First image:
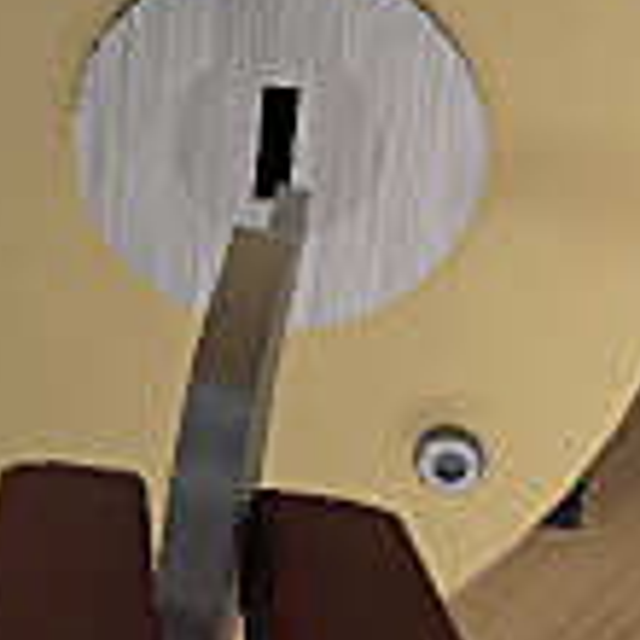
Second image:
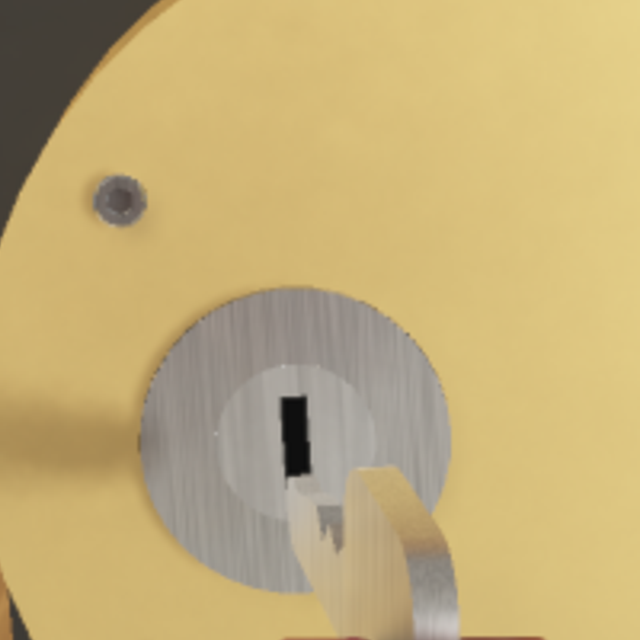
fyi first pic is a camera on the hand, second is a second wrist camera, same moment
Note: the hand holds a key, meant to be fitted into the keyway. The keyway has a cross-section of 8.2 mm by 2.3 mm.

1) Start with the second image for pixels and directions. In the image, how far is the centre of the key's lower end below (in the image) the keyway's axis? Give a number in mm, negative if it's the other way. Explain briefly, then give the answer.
Leading end at (298, 491), keyway at (296, 443)
Gap along the axis ≈ 14.3 mm
Pushed straight in, it lands at (293, 454)
Its miss has a component of 11.4 px down in the image
Scale that way ≈ 11.35 px/mm
Offset = 11.4 / 11.35 = 1.0 mm
=> 1.0
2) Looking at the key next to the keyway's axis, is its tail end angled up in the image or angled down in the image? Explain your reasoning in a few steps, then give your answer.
Leading end at (298, 491)
30 mm back along its center line: (368, 619)
If it were straight, that would be at (310, 586)
The difference has a component of 35.2 px down in the image
At about 13.62 px/mm, that's 35.2 / 13.62 = 2.6 mm
Its tail end leans asin(2.6 / 30) = 5° that way, so its leading end points up in the image
=> Down
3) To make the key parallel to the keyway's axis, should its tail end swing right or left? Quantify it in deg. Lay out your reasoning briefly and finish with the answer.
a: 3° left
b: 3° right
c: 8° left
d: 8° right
Leading end at (298, 491)
30 mm back along its center line: (368, 619)
If it were straight, that would be at (310, 586)
The difference has a component of 58.7 px right
At about 14.09 px/mm, that's 58.7 / 14.09 = 4.2 mm
Its tail end leans asin(4.2 / 30) = 8° that way, so its leading end points left
=> c
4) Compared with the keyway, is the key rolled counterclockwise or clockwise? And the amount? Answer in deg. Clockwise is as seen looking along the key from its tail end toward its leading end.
Clockwise, 3°
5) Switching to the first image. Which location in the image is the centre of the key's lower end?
(290, 230)
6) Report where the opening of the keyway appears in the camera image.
(276, 144)
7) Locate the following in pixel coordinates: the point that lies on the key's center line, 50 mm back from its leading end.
(185, 632)
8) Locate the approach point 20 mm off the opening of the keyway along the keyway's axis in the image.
(286, 289)
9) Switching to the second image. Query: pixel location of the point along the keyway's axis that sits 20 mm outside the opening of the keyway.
(303, 495)
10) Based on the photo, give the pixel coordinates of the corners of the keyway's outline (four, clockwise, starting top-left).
(279, 397), (306, 395), (312, 488), (285, 490)
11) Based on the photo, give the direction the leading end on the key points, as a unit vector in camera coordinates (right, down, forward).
[-0.19, -0.30, 0.93]
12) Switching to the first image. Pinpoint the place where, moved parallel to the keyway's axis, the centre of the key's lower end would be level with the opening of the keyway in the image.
(282, 130)
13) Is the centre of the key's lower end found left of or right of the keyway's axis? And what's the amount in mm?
Right, 0.5 mm
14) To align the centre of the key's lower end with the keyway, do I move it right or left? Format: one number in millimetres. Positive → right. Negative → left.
-0.5
